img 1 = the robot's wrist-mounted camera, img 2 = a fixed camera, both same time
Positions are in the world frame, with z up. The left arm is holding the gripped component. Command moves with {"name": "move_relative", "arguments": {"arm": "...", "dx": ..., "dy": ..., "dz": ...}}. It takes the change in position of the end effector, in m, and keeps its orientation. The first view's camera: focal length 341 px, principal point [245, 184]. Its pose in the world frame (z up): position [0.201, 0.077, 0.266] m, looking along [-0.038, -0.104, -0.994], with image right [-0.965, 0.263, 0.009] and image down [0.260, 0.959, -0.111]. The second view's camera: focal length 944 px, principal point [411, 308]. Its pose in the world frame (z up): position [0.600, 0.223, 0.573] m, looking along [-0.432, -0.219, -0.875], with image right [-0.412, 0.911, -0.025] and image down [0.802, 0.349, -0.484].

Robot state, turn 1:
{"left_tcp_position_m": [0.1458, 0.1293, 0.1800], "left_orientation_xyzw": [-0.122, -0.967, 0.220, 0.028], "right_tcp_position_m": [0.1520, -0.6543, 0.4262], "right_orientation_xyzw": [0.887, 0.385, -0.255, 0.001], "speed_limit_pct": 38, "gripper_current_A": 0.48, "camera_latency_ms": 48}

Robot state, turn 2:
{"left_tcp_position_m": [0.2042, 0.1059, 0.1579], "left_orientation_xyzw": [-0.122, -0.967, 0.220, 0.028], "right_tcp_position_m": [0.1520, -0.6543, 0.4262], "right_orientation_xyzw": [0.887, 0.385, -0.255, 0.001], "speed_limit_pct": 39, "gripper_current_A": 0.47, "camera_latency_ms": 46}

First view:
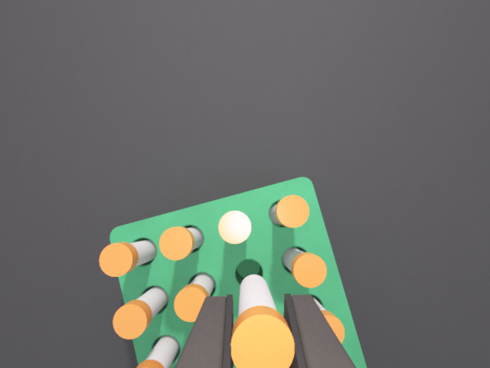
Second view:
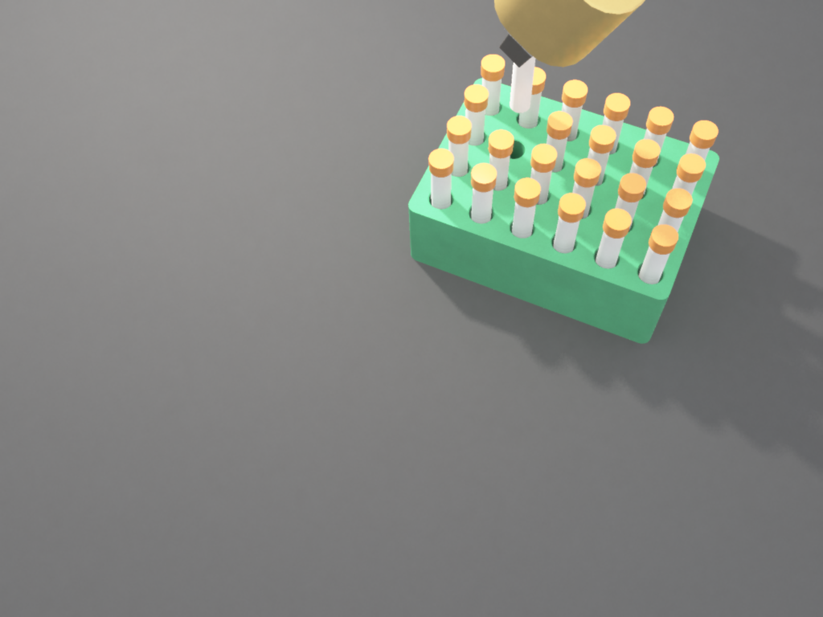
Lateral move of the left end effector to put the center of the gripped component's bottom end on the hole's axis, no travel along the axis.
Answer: {"name": "move_relative", "arguments": {"arm": "left", "dx": 0.0012, "dy": -0.0008, "dz": 0.0000}}

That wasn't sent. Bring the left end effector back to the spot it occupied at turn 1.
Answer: {"name": "move_relative", "arguments": {"arm": "left", "dx": -0.0584, "dy": 0.0234, "dz": 0.0221}}

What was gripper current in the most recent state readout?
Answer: 0.47 A
